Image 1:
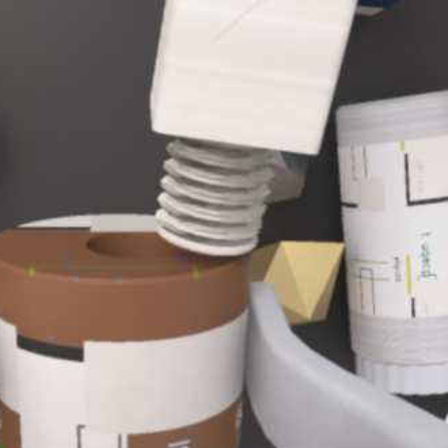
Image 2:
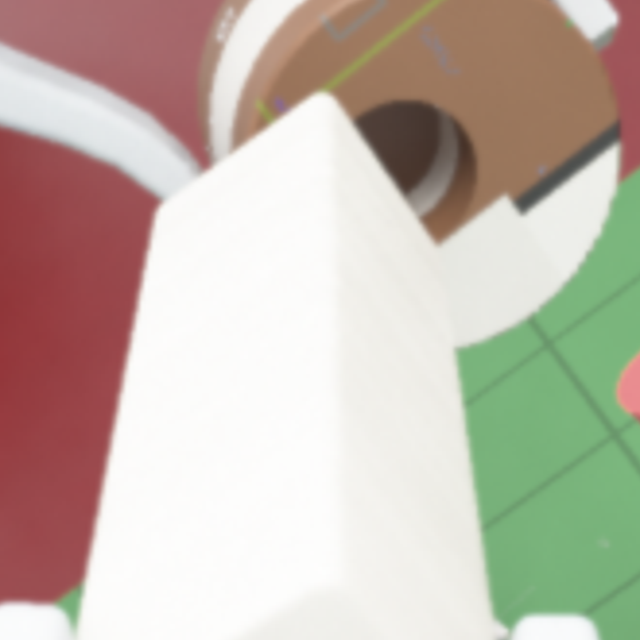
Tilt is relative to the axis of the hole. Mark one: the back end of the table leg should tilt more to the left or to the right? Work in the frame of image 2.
right
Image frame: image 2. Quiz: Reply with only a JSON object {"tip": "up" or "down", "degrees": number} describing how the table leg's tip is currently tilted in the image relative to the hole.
{"tip": "down", "degrees": 2}
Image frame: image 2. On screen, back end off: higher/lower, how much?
Higher, 2°
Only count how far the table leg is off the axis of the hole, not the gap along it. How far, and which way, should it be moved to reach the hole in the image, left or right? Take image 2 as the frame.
12 mm right
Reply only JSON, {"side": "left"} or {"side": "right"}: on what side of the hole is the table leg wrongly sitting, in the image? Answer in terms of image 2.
{"side": "left"}
